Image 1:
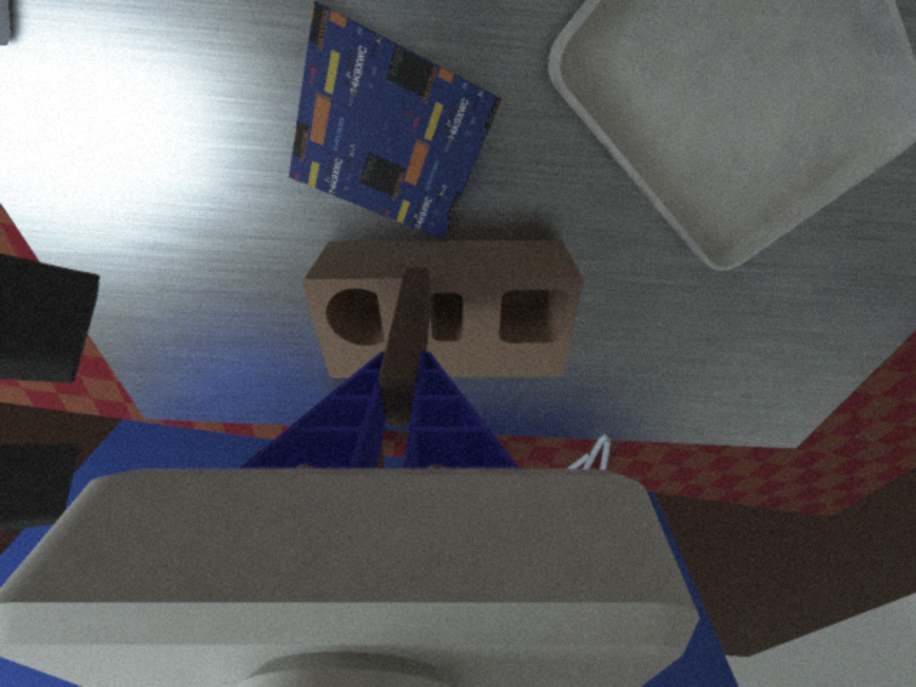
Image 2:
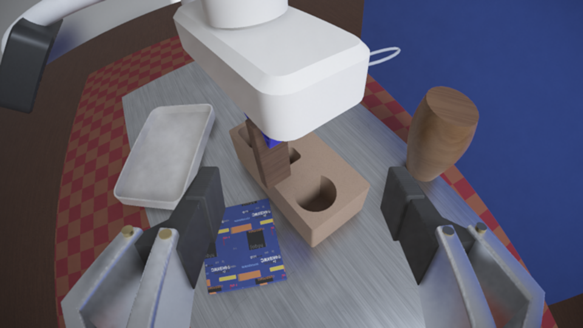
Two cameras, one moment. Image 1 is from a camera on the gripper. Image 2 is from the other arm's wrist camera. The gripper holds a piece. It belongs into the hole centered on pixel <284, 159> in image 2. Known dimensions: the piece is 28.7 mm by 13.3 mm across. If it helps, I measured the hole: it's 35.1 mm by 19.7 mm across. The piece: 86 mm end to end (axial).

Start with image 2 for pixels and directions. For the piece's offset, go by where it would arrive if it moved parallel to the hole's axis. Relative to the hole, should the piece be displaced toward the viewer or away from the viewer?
Away from the viewer
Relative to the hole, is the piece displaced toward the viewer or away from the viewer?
Toward the viewer
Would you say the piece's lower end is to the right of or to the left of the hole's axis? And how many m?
0.0108 m left
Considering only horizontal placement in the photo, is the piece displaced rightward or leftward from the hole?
It's displaced leftward.
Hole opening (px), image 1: [446, 318]
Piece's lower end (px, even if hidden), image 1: [418, 290]
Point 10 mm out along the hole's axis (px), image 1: [446, 327]
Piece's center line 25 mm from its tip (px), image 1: [414, 315]
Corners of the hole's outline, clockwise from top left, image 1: [428, 293], [463, 292], [463, 341], [431, 341]
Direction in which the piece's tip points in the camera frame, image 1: [0.00, -0.62, 0.78]
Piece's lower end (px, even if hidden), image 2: [276, 178]
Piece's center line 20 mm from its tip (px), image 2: [274, 166]
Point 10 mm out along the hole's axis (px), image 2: [283, 153]
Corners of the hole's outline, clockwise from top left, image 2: [265, 162], [291, 145], [302, 156], [275, 174]
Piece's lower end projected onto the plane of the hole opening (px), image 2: [276, 179]
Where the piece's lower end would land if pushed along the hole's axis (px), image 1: [418, 288]
